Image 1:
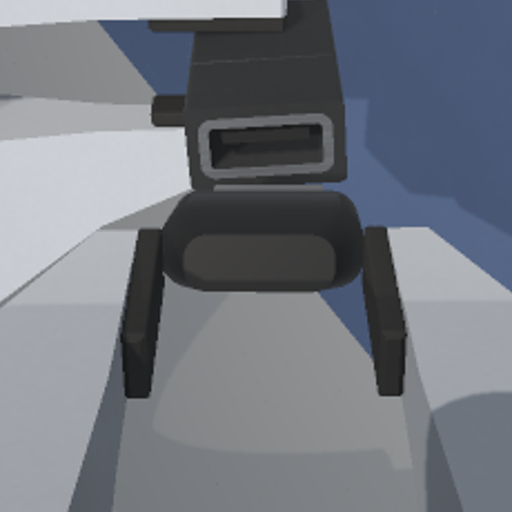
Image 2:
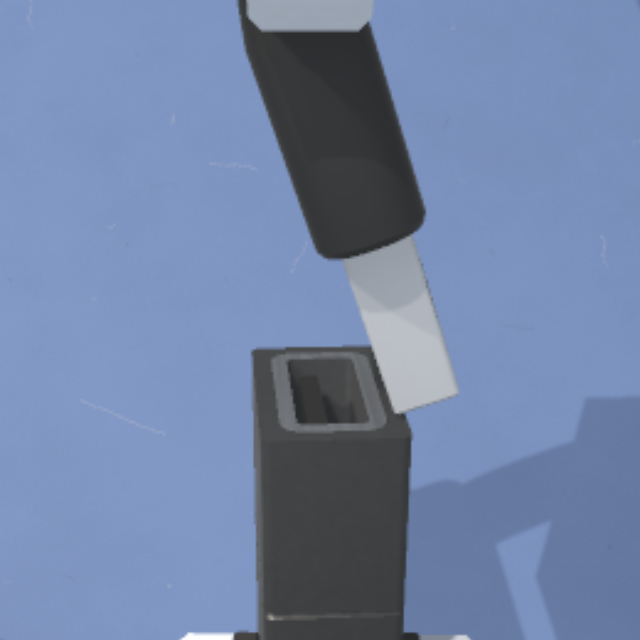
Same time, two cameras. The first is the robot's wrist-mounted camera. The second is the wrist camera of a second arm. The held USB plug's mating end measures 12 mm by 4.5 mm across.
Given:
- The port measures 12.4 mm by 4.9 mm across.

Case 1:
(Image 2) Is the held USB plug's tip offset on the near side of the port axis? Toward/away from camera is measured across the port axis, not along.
no

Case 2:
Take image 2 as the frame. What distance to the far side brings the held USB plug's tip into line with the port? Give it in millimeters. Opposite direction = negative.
-0.7

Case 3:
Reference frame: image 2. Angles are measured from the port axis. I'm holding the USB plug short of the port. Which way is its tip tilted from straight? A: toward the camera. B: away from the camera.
B

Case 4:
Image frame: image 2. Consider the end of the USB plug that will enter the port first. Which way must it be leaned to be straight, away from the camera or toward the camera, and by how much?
Toward the camera, 3°

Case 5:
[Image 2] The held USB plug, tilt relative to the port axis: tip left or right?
right

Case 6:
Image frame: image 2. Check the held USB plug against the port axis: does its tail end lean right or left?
left

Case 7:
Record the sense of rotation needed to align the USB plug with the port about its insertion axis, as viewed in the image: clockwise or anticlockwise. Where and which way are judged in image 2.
anticlockwise

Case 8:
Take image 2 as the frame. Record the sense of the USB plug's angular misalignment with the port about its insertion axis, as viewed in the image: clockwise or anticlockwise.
clockwise
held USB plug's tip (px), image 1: [269, 204]
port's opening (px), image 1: [266, 146]
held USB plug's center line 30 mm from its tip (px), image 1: [259, 261]
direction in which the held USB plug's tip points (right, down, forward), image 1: [0.03, -0.14, 0.99]
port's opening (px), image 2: [326, 389]
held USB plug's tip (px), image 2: [419, 371]
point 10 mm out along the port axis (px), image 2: [327, 247]
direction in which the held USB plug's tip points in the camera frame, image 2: [0.32, 0.79, 0.51]
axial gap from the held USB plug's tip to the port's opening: 1.2 mm
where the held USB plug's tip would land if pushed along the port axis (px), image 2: [419, 388]
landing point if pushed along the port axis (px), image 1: [269, 199]

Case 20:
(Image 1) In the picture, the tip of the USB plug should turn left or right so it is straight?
left

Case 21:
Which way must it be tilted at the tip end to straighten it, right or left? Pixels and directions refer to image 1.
left

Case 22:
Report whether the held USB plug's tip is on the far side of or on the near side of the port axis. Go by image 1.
far side

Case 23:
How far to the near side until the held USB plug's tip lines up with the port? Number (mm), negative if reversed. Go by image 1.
+6.6
